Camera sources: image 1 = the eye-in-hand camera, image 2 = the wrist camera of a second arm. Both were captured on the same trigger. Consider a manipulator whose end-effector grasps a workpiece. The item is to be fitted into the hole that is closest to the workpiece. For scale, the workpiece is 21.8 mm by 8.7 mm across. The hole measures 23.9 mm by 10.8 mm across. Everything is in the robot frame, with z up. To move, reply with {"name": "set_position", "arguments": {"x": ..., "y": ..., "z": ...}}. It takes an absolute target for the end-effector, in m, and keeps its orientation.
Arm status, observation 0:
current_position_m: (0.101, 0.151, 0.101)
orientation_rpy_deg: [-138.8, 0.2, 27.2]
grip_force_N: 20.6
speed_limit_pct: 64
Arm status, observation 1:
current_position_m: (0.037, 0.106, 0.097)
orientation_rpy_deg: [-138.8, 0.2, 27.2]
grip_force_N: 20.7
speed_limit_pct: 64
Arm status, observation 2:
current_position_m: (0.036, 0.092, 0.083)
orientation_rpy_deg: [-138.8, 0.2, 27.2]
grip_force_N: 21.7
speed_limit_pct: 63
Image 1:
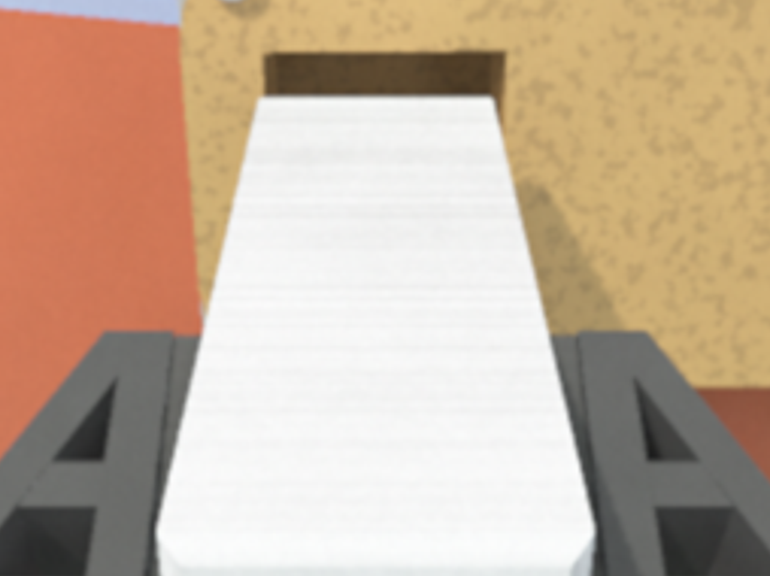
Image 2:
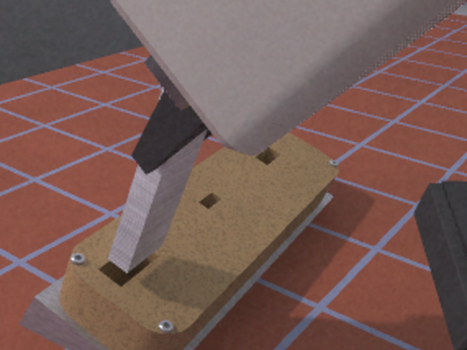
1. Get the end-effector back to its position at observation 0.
{"name": "set_position", "arguments": {"x": 0.101, "y": 0.151, "z": 0.101}}
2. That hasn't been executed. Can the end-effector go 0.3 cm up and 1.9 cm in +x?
{"name": "set_position", "arguments": {"x": 0.055, "y": 0.092, "z": 0.086}}
